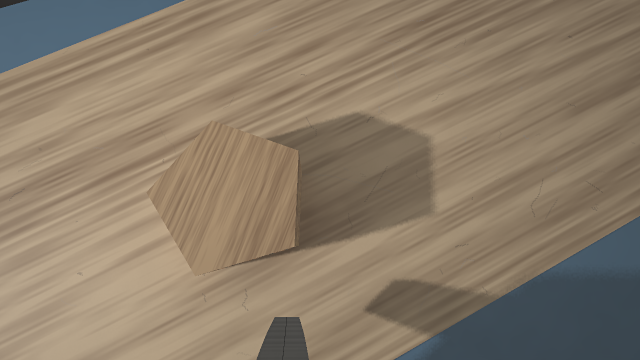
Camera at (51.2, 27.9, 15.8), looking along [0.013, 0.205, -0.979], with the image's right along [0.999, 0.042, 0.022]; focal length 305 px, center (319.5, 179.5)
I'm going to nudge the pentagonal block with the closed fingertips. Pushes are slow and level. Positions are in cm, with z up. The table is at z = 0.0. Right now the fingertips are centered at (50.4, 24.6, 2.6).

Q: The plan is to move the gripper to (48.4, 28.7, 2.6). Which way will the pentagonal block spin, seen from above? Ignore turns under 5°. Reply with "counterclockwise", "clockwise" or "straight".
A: straight
